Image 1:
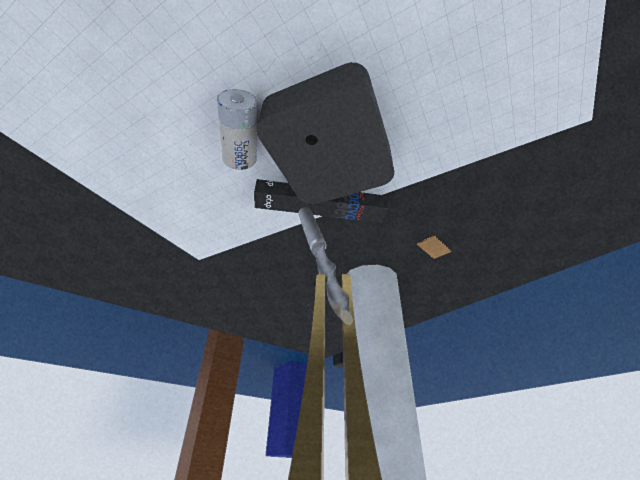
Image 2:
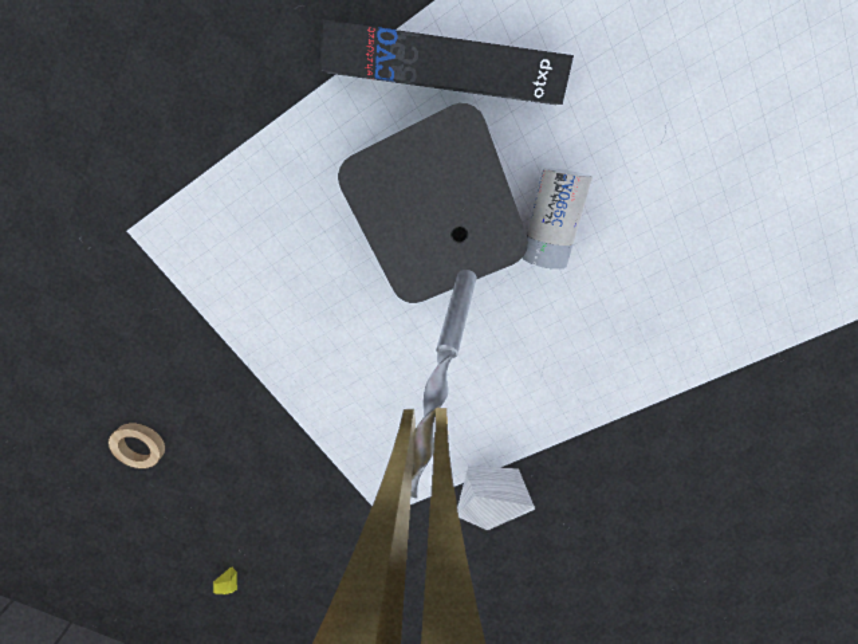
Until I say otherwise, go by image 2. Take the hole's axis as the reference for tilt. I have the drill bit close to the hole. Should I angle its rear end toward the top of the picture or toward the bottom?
Top

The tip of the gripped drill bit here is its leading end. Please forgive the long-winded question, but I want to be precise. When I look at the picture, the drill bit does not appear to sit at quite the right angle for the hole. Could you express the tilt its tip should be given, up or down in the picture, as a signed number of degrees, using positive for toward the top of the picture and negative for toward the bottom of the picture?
-24°

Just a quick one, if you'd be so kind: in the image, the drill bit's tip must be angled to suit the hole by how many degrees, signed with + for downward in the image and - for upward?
+24°

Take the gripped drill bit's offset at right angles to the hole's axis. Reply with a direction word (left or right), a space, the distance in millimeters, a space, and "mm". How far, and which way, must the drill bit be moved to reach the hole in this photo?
left 1.3 mm

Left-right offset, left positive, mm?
-1.3 mm

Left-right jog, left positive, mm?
1.3 mm

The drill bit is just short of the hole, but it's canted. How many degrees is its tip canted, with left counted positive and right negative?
-12°

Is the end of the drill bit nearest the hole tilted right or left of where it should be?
right
